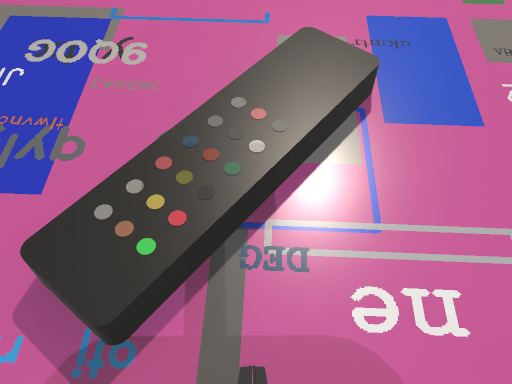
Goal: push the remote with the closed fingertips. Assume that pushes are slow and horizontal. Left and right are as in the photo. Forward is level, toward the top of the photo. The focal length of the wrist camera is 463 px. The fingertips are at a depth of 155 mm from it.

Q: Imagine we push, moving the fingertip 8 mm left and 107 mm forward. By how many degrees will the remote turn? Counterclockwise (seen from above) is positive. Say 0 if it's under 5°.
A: 0

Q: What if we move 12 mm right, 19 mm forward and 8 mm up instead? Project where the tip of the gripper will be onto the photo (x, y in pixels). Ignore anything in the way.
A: [287, 308]
